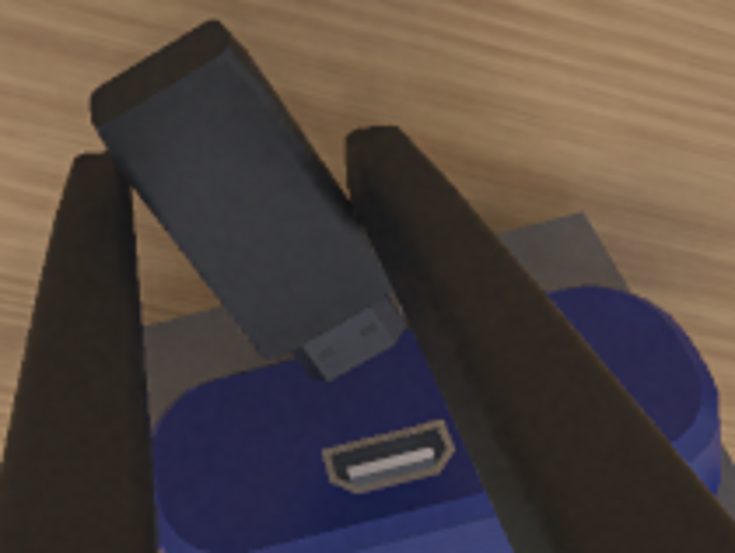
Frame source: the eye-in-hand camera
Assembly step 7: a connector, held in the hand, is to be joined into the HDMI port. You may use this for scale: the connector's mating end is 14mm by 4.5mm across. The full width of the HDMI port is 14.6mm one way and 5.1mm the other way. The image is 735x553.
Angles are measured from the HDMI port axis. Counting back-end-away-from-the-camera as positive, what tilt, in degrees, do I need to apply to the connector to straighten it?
-7 degrees
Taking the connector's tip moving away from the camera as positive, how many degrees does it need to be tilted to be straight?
7°
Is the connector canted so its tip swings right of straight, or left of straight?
Right
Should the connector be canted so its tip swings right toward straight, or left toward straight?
Left
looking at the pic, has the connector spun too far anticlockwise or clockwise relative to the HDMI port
anticlockwise
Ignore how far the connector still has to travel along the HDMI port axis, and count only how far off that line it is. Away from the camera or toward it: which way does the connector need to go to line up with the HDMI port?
toward
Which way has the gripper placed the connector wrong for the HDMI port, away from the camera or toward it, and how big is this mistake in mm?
Away from the camera, 6.0 mm.
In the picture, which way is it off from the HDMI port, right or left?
left
